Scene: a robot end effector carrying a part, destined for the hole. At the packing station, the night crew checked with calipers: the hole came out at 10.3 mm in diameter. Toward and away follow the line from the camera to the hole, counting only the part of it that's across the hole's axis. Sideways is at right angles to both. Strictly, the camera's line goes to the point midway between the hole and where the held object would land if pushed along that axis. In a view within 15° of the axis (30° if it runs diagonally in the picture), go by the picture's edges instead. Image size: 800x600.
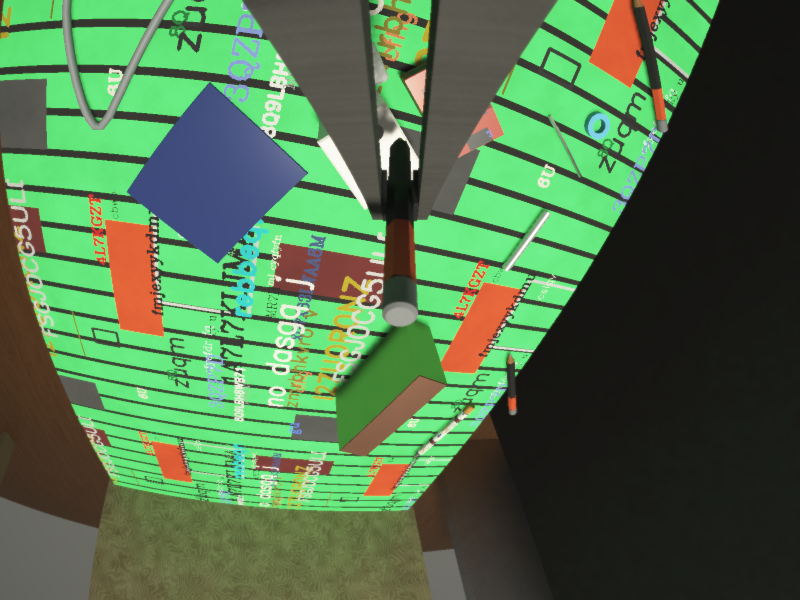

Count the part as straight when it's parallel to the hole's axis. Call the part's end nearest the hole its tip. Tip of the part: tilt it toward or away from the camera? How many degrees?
Away, 3°
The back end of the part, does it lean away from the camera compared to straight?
Yes
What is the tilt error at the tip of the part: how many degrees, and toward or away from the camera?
3° toward the camera
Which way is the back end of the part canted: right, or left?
It's canted left.
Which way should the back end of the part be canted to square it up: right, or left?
It should be canted right.
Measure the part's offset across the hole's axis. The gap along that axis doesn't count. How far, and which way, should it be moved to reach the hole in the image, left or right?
10.8 mm left
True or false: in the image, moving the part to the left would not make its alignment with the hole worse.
True
